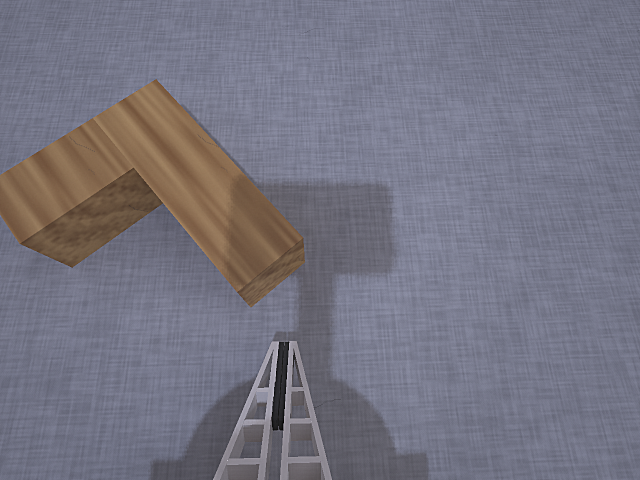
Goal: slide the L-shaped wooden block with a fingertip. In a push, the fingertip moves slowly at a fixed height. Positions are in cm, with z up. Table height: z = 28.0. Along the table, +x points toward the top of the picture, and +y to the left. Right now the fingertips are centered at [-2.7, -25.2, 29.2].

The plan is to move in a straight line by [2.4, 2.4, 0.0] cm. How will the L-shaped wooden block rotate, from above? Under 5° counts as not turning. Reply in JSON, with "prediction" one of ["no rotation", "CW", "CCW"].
{"prediction": "no rotation"}

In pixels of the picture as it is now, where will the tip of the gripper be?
[225, 281]
